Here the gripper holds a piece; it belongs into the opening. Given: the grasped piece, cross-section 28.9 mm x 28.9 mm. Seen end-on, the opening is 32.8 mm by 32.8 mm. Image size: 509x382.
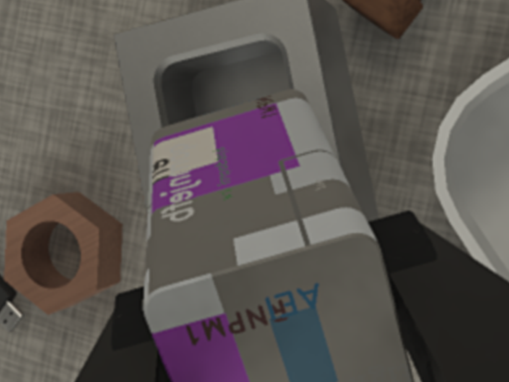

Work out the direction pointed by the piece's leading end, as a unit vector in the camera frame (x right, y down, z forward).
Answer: [-0.03, -0.38, 0.93]

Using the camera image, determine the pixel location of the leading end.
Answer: (246, 179)

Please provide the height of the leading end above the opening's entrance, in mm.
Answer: 50.8

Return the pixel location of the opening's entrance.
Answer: (227, 114)

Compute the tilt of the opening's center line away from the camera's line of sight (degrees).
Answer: 18

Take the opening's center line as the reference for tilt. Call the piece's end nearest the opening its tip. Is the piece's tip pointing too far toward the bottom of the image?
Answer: No

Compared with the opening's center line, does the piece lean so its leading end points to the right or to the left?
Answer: left

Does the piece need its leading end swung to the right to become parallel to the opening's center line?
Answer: yes

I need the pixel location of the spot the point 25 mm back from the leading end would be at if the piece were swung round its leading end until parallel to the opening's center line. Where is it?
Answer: (201, 184)

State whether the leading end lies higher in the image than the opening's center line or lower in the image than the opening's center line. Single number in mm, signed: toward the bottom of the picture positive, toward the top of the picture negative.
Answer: 14.1

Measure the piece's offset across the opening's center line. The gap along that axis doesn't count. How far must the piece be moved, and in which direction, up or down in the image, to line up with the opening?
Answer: 14.1 mm up

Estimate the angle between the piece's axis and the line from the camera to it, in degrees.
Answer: 25

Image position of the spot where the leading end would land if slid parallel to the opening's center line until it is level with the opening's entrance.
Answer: (305, 171)

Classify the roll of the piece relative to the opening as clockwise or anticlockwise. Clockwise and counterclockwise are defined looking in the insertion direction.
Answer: anticlockwise

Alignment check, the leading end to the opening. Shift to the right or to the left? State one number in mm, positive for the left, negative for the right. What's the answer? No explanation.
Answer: 19.8

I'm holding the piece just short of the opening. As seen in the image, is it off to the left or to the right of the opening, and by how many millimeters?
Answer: To the right, 19.8 mm
